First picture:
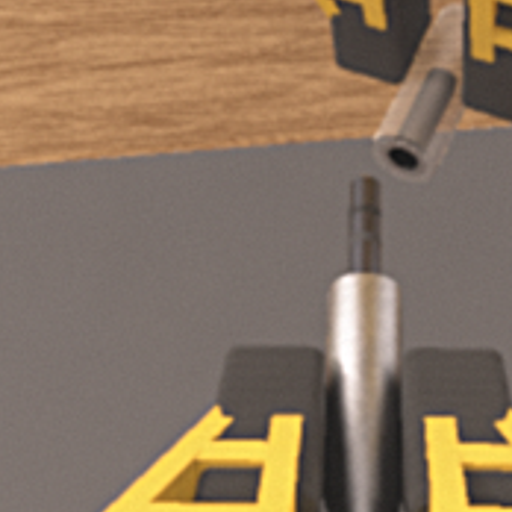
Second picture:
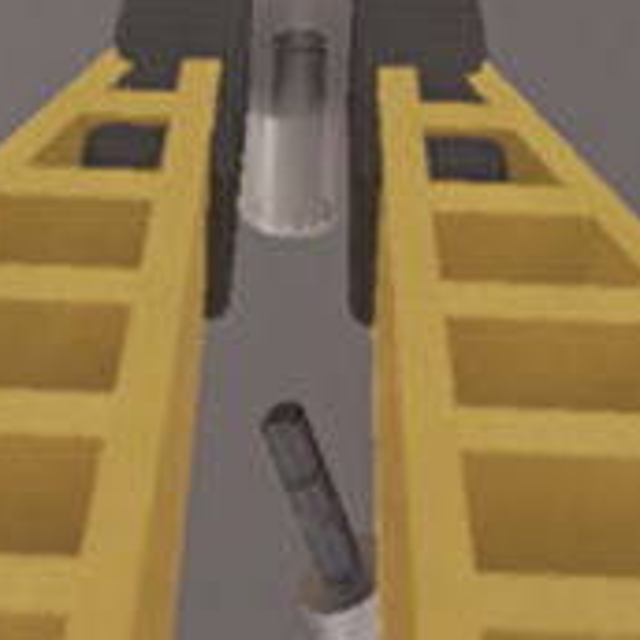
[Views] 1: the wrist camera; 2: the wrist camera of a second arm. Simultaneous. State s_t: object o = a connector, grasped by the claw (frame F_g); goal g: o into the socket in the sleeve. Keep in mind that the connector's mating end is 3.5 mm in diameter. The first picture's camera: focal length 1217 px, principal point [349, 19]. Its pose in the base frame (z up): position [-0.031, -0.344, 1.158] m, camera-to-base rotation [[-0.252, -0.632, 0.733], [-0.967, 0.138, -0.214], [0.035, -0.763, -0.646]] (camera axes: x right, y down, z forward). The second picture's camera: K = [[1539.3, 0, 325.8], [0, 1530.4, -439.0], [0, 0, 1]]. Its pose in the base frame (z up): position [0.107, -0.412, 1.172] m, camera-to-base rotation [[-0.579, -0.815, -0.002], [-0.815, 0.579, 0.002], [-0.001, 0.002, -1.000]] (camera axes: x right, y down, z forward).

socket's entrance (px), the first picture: [403, 158]
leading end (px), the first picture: [365, 181]
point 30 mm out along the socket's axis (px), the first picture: [300, 366]
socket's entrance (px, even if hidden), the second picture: [294, 208]
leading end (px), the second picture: [280, 412]
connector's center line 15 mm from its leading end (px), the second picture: [348, 584]
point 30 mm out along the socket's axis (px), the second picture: [280, 554]
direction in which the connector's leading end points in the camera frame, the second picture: [-0.34, -0.93, -0.11]
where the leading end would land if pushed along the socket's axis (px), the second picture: [285, 271]
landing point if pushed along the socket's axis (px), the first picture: [402, 110]

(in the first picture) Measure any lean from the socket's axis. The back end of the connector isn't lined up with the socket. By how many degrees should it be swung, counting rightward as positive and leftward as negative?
-22°

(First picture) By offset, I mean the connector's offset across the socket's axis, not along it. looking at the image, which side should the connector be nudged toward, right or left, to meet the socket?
right

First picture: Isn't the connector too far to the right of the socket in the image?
No

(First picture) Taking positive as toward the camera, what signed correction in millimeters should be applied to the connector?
-9 mm
